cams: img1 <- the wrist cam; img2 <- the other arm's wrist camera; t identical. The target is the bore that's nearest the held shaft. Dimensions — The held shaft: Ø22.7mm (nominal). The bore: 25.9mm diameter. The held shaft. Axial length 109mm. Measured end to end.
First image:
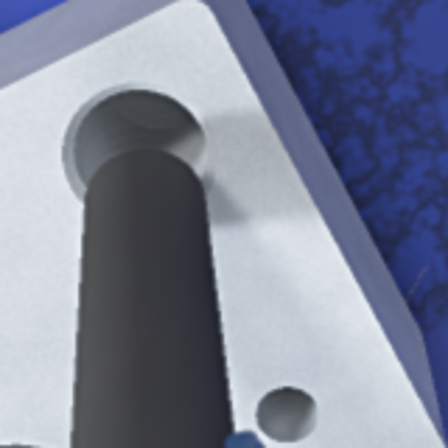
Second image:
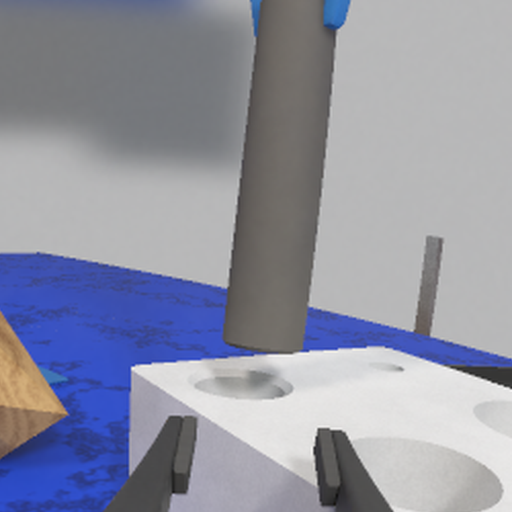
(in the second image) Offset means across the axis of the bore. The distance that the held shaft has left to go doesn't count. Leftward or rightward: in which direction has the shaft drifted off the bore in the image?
Rightward

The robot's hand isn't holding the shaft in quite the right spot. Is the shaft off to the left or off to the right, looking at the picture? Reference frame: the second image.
It's off to the right.

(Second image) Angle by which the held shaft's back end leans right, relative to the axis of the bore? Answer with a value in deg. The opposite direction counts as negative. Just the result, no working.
1

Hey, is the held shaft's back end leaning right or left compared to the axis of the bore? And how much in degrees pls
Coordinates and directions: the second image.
right, 1°

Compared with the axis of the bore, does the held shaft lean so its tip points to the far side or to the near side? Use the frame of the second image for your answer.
near side

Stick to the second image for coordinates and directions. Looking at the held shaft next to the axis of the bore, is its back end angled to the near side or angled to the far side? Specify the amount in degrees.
far side, 5°

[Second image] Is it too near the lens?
No

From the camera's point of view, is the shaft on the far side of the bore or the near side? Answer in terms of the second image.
The far side
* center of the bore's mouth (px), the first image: (139, 156)
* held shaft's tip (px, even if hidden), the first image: (145, 202)
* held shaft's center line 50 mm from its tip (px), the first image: (149, 334)
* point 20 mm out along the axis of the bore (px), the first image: (131, 195)
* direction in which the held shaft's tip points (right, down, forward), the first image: [-0.10, -0.35, 0.93]
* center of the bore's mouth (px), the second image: (240, 382)
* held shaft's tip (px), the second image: (261, 347)
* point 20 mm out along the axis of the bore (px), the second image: (247, 312)
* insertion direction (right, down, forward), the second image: [-0.08, 0.95, 0.29]
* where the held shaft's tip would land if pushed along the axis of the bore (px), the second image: (258, 382)
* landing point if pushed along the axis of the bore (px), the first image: (148, 182)
